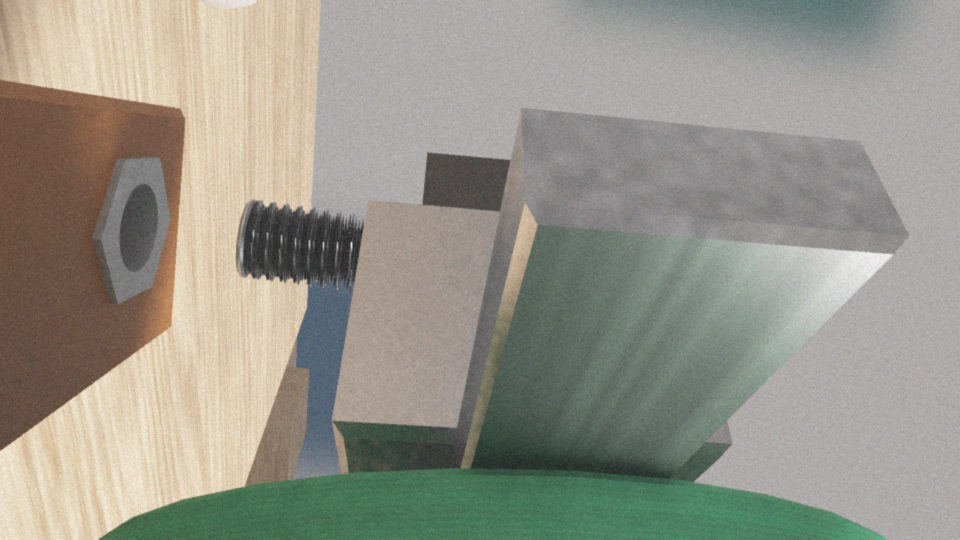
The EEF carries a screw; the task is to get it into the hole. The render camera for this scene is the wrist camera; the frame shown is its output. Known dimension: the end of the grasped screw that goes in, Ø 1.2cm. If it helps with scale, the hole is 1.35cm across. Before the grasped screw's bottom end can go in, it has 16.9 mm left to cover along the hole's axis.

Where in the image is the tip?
x=245, y=238
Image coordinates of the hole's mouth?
x=140, y=228
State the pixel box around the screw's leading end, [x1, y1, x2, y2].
[235, 198, 254, 277]
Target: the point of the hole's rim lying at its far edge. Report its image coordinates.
x=157, y=230
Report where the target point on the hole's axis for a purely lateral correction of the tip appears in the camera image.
x=254, y=243
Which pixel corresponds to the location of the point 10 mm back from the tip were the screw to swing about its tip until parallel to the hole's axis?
x=315, y=247
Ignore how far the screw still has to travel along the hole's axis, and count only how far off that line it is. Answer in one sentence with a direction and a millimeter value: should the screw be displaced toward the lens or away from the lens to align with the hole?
It should be displaced 6.1 mm away from the lens.
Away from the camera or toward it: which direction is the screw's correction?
Away from the camera.
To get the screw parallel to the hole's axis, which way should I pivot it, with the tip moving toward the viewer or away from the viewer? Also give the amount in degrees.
Away, 2°
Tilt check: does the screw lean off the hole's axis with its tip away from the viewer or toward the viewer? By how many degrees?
Toward, 2°
